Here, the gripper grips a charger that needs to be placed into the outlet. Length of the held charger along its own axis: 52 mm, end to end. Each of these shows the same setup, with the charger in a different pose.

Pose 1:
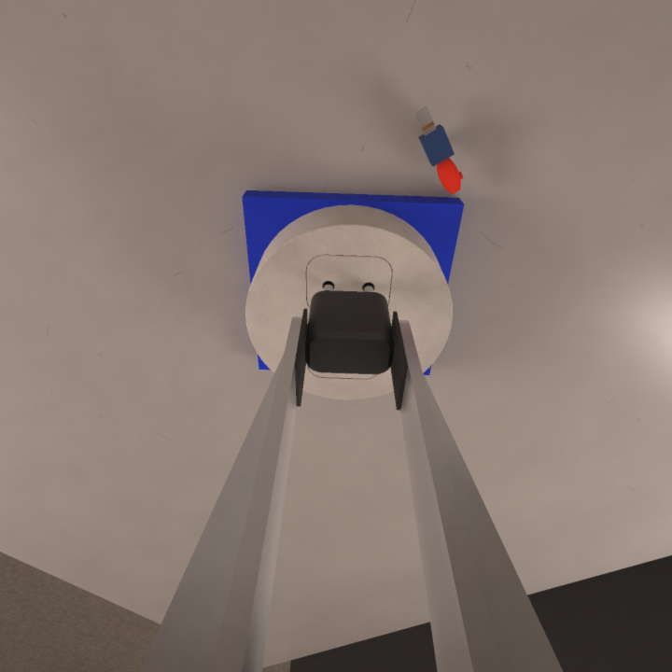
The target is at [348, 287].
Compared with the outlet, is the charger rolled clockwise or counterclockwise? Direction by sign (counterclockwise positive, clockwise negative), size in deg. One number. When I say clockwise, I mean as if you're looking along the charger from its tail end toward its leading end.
0
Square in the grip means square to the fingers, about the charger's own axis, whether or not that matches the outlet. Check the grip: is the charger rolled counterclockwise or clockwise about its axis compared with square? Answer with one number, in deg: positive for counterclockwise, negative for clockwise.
0
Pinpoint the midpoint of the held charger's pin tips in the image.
[348, 288]
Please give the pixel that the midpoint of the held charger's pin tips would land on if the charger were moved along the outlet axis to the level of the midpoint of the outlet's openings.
[348, 287]
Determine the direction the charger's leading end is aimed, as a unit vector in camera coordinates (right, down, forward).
[0.02, -0.57, 0.82]

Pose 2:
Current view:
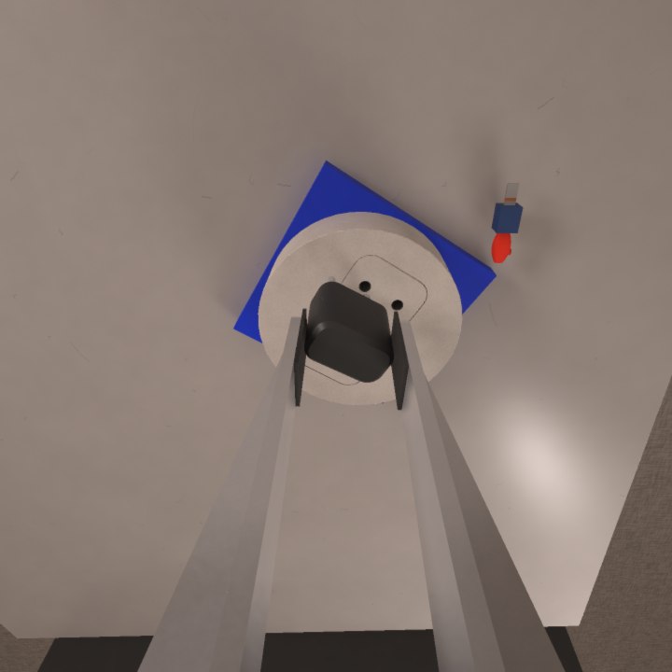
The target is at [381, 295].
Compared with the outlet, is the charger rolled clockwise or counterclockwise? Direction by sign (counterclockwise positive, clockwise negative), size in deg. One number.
2
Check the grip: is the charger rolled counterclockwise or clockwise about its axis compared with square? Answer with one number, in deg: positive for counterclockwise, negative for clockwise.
-28
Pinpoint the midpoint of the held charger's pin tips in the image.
[348, 288]
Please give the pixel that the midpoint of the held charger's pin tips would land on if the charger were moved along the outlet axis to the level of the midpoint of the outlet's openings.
[348, 284]
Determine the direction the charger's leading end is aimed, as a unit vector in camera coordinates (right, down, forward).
[0.02, -0.57, 0.82]

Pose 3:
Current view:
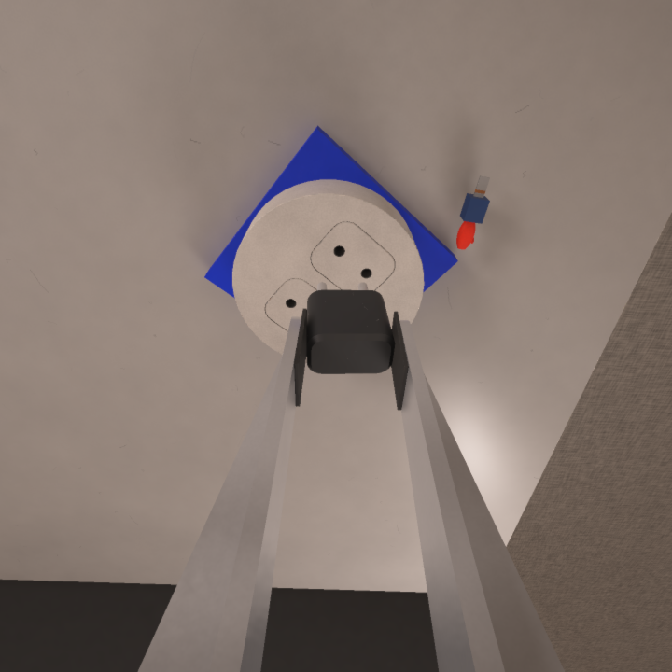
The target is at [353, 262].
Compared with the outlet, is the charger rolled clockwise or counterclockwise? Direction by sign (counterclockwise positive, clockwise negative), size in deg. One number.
39
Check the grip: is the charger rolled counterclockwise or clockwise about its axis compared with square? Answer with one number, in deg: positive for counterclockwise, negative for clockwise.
0
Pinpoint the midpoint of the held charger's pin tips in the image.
[342, 285]
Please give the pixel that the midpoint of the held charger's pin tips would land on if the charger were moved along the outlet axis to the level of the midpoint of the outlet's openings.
[342, 262]
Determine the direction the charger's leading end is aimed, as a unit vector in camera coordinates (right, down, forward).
[-0.05, -0.60, 0.80]

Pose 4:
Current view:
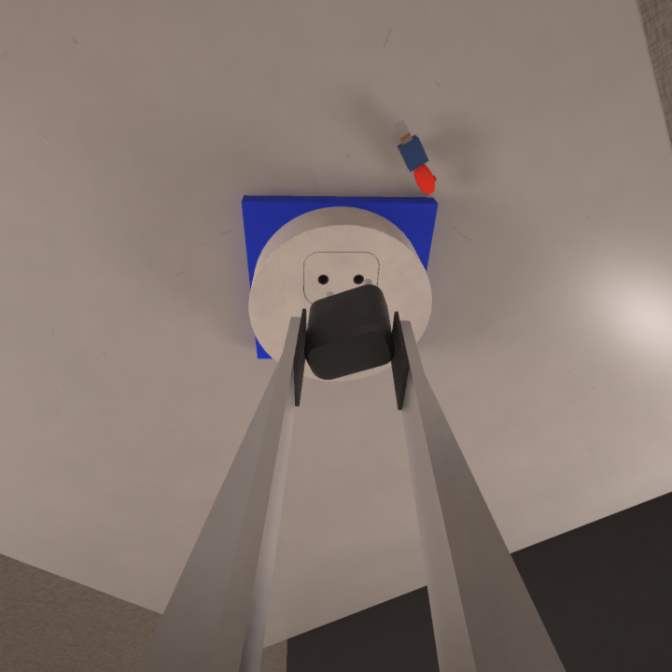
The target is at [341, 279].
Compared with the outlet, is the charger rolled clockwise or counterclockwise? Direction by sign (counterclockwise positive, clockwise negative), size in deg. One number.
22
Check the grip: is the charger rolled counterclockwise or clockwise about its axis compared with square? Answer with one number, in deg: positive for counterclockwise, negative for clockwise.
22
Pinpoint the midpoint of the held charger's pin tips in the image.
[348, 288]
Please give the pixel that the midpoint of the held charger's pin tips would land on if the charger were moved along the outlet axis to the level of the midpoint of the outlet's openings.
[344, 263]
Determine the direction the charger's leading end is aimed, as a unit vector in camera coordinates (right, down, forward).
[0.02, -0.57, 0.82]

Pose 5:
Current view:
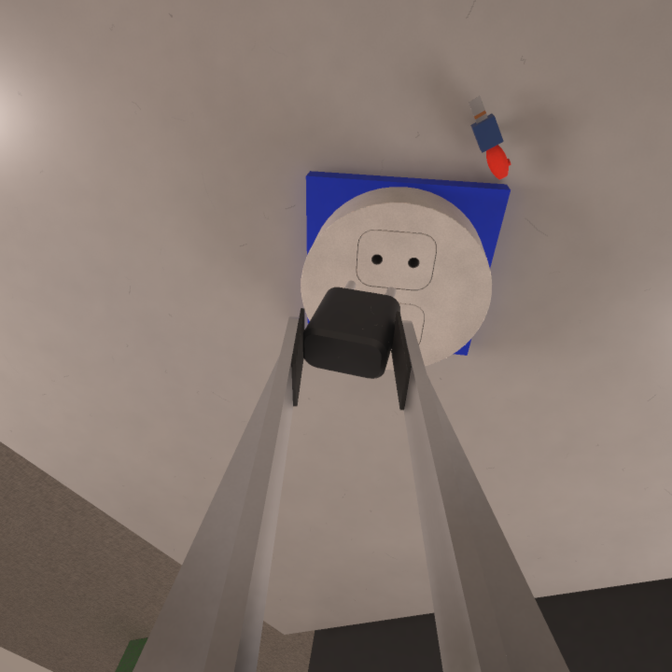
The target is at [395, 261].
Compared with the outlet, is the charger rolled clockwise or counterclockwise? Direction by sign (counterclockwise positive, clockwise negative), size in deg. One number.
0
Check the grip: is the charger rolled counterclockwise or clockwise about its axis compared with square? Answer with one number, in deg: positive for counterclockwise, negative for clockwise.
1
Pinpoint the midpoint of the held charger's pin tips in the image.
[371, 287]
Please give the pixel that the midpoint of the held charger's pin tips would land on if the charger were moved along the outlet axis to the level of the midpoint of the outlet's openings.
[376, 260]
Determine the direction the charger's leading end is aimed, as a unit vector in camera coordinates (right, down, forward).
[0.28, -0.58, 0.77]

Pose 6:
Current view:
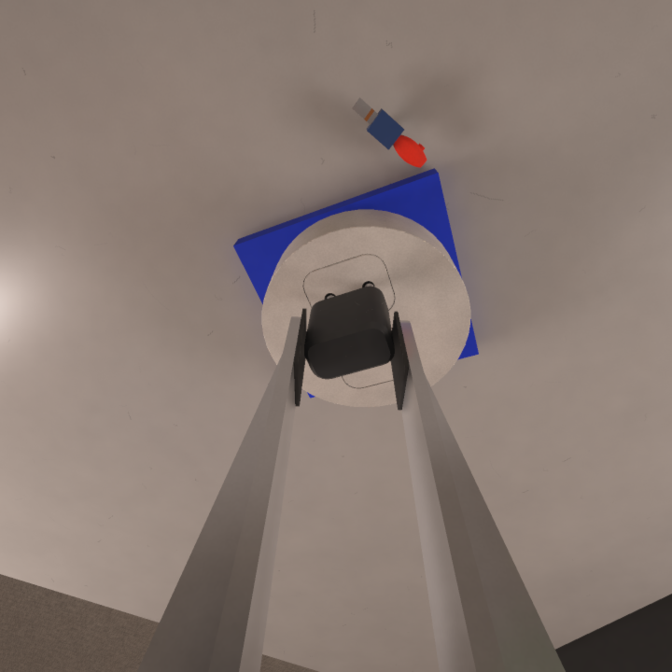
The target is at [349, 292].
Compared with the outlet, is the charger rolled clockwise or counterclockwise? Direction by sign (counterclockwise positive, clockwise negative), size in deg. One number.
0
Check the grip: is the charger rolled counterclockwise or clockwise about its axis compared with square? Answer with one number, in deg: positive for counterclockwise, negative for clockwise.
22
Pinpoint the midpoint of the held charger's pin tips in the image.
[350, 293]
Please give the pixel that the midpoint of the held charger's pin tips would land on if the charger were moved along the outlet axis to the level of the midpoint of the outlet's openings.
[350, 292]
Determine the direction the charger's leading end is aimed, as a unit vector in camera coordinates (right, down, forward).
[0.04, -0.52, 0.86]

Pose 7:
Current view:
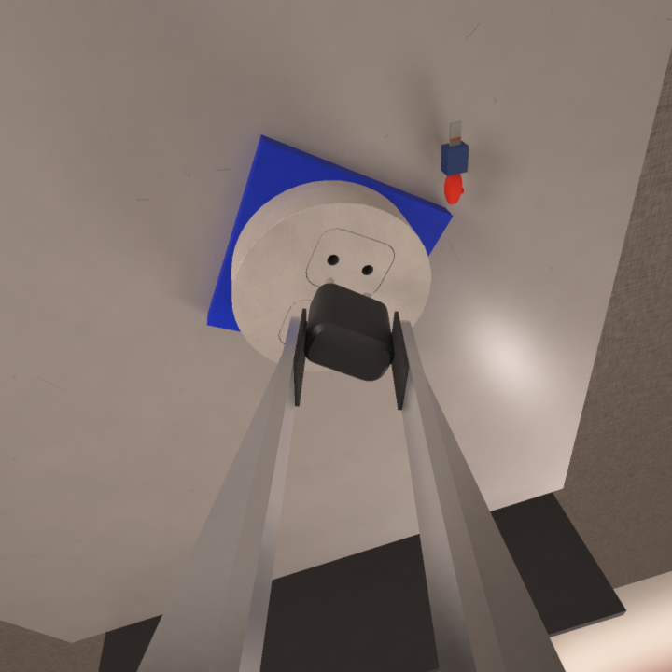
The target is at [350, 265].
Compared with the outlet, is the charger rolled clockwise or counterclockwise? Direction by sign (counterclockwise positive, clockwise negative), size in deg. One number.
0
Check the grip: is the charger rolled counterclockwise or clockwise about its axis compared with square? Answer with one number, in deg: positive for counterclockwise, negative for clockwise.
-22
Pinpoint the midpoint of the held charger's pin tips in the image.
[348, 288]
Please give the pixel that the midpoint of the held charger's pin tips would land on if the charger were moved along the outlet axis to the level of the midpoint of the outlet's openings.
[343, 274]
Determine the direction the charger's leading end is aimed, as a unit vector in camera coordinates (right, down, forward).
[0.02, -0.57, 0.82]

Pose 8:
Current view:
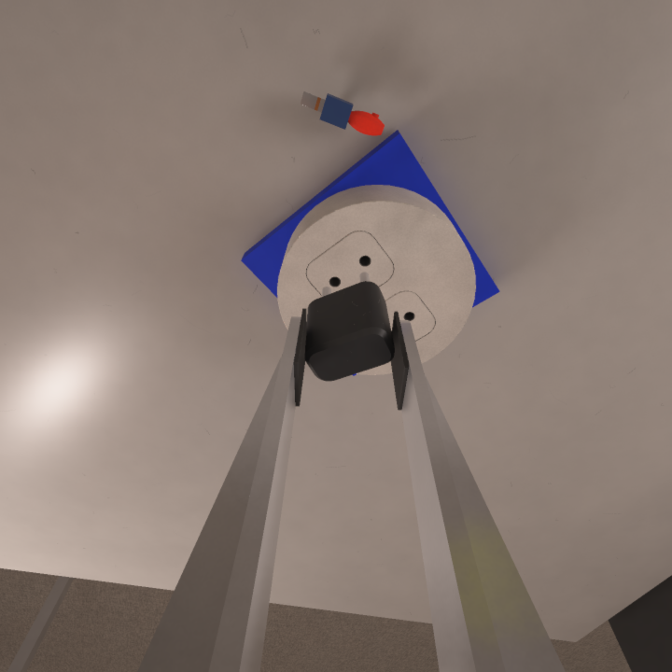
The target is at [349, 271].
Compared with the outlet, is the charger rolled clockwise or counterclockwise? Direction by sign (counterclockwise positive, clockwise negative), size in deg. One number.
-14
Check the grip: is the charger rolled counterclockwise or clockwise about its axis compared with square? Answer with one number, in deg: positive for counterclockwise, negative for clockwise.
25
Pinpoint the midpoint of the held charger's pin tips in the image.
[345, 282]
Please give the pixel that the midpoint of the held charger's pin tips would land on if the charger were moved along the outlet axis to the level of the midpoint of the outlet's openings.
[345, 266]
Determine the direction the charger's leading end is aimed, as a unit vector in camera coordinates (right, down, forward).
[-0.02, -0.64, 0.77]
